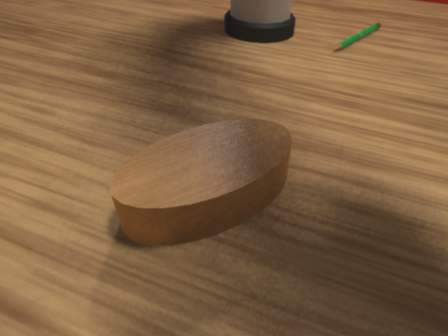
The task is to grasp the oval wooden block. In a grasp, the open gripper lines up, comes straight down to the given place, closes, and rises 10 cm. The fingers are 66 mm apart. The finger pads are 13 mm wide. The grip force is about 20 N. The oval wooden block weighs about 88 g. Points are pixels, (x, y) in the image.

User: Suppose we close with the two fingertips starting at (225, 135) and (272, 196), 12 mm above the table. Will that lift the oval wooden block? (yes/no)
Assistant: yes
